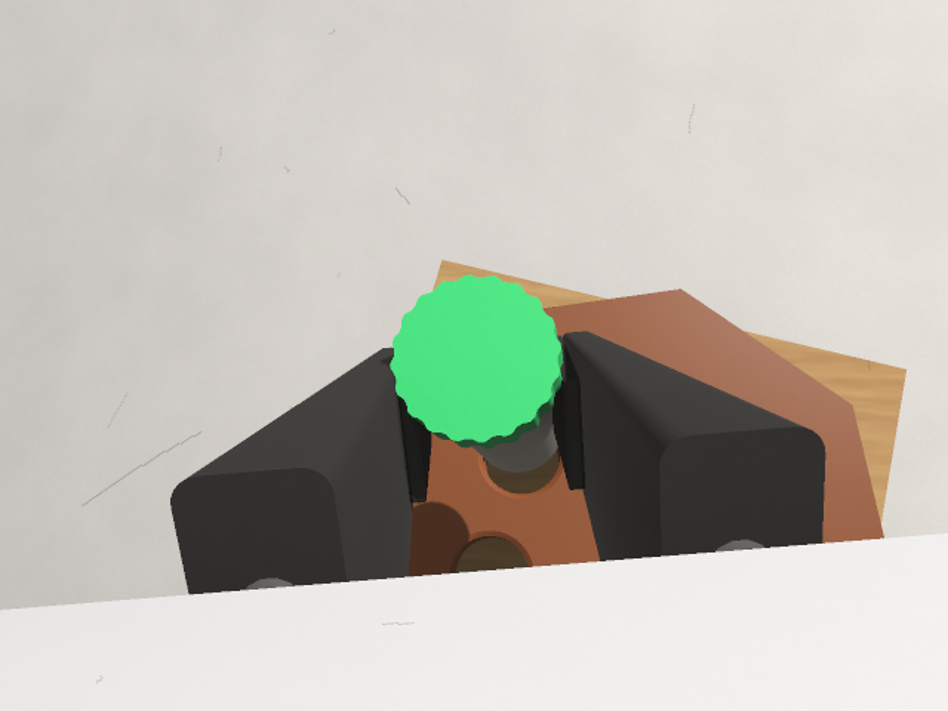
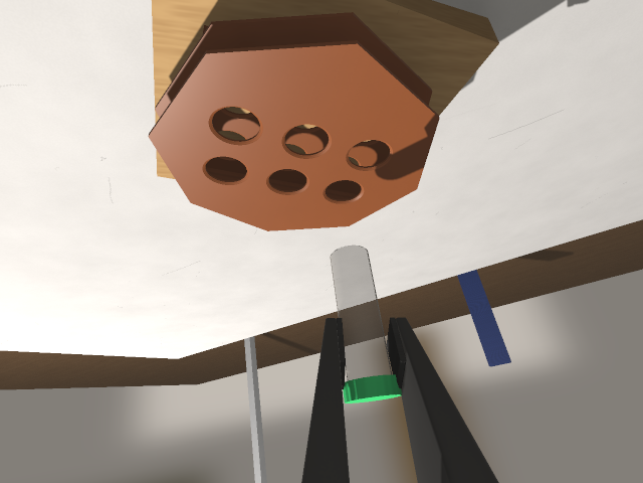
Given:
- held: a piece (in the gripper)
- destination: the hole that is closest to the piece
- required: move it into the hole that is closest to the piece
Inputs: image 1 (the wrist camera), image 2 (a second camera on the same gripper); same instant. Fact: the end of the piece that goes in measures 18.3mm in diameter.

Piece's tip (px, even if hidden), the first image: (517, 428)
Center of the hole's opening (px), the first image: (521, 454)
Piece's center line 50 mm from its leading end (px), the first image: (487, 378)
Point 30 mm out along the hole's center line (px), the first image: (518, 436)
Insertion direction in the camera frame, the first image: [0.07, 0.24, 0.97]
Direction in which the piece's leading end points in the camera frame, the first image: [0.14, 0.23, 0.96]
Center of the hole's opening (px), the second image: (343, 192)
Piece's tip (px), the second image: (348, 253)
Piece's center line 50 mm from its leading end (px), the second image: (367, 362)
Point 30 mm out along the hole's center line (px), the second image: (348, 244)
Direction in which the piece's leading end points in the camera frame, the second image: [-0.12, -0.87, 0.48]
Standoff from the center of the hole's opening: 34.2 mm
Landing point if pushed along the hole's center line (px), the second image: (343, 193)
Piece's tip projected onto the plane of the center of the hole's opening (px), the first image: (520, 449)
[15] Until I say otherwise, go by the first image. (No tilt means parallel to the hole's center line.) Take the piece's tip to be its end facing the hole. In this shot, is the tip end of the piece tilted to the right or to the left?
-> It's tilted to the right.
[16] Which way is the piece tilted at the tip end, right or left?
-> Right
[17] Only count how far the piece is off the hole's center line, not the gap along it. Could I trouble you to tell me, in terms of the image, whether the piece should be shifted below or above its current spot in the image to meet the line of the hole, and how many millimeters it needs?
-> Below, 1.2 mm
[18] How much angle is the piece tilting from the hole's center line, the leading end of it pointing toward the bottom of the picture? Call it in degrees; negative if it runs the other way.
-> -0.3
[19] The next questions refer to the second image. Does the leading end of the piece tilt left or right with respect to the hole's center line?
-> Left
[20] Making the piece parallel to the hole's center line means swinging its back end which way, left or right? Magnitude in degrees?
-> Left, 4.0°
